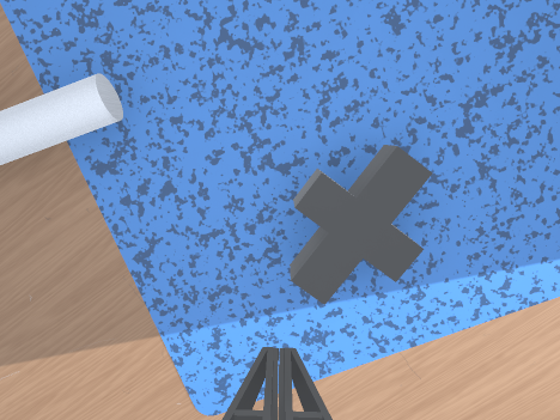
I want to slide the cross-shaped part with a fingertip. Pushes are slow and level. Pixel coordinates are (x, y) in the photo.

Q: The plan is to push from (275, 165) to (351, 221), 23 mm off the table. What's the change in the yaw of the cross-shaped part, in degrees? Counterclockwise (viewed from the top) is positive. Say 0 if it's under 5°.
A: 0

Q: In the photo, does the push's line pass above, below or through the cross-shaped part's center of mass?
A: Through it

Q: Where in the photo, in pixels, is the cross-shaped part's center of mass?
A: (355, 223)
